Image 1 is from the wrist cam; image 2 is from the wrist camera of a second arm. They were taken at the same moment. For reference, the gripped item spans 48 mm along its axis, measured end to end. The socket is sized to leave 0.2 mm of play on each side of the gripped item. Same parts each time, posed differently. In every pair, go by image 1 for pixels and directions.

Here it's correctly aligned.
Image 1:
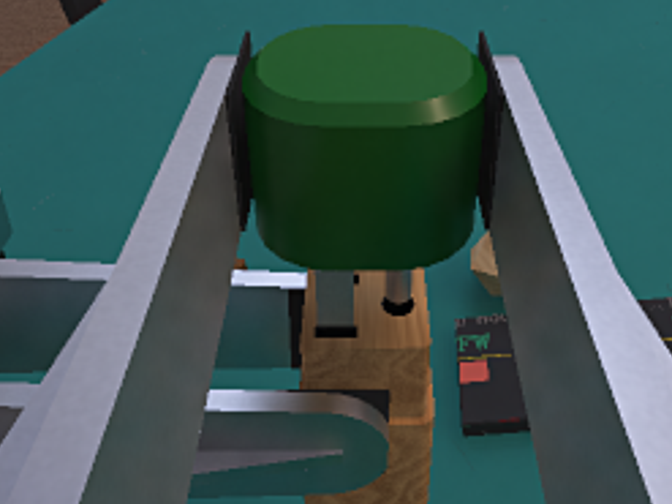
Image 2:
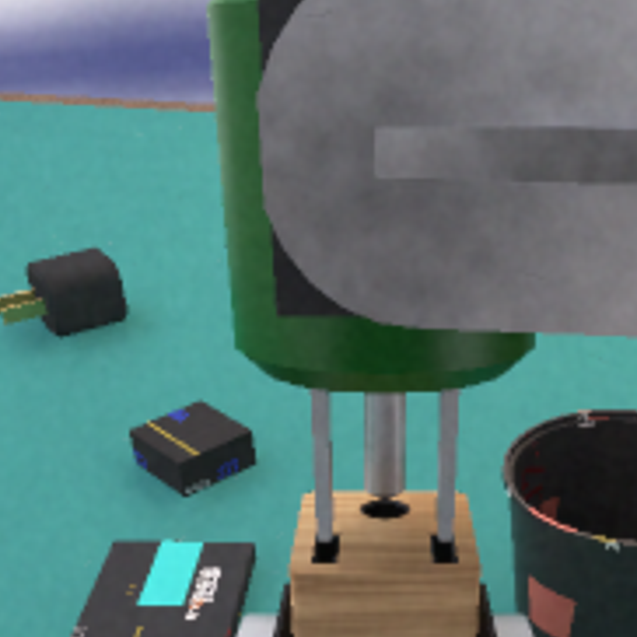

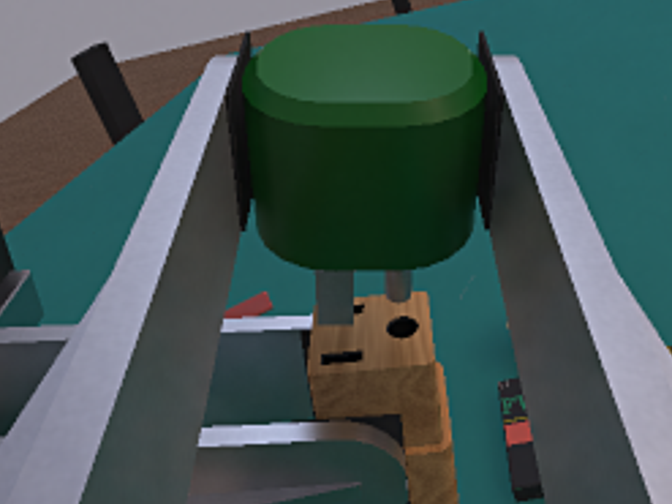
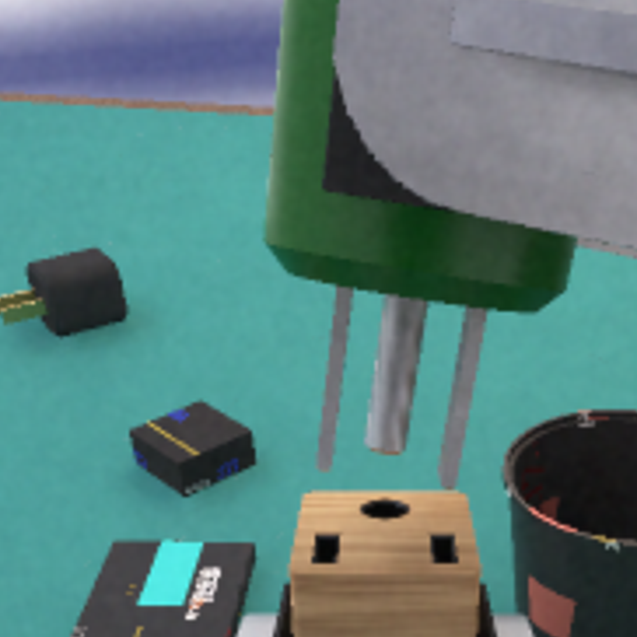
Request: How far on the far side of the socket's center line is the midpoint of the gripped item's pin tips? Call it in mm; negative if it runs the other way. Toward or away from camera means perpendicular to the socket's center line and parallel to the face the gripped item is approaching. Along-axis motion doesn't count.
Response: 0

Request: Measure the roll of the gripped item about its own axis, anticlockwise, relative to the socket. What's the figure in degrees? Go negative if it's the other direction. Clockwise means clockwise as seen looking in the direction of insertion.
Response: 0

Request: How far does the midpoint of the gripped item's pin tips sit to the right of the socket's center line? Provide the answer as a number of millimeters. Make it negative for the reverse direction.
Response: 0

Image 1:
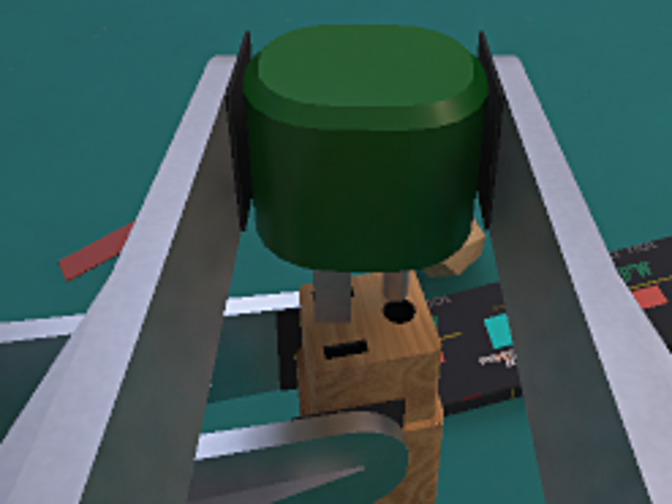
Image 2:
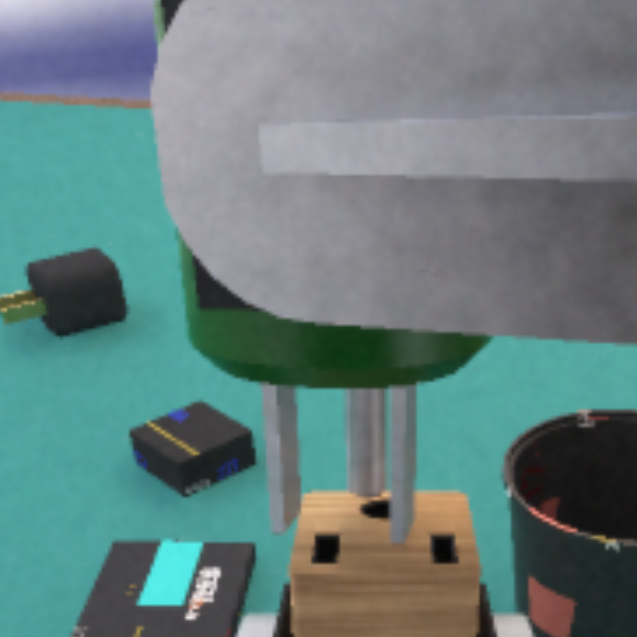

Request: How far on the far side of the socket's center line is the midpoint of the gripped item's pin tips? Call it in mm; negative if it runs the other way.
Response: 3

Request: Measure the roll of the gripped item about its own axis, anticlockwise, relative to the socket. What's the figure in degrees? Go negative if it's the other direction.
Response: -12

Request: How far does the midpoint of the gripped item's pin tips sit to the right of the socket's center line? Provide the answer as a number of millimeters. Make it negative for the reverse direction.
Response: -1
